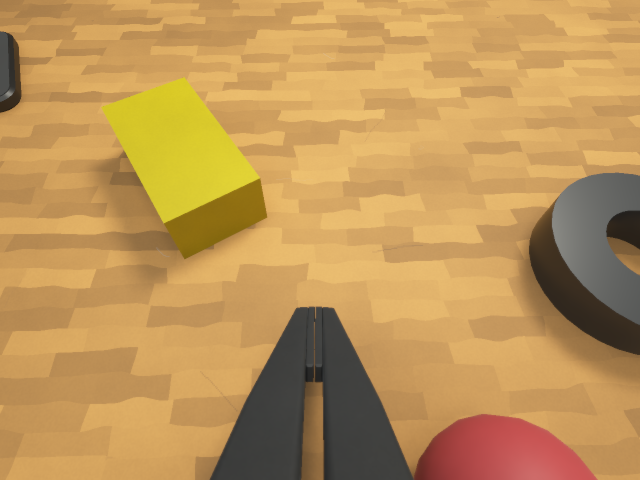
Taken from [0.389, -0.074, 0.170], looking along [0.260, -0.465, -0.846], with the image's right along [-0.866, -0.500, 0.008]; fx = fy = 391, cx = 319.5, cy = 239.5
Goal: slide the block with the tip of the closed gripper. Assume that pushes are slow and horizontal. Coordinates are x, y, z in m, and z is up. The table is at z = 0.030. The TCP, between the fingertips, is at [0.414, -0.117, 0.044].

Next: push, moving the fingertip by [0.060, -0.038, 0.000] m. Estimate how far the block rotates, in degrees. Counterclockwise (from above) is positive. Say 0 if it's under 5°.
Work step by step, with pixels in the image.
The push goes from [315, 313] to [238, 173].
In the image, it goes mostly up.
The center of mass is at [184, 162].
The push's line passes right of the center of mass.
Pushing up, right of the center of mass, turns it counterclockwise.
Answer: 11

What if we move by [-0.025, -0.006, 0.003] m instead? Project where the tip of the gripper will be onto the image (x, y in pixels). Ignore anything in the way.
[389, 331]

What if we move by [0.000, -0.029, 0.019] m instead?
[358, 221]

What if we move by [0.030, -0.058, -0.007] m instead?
[322, 180]

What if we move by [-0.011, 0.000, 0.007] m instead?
[343, 321]

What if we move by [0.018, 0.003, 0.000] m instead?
[265, 295]

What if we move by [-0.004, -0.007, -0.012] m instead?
[333, 315]
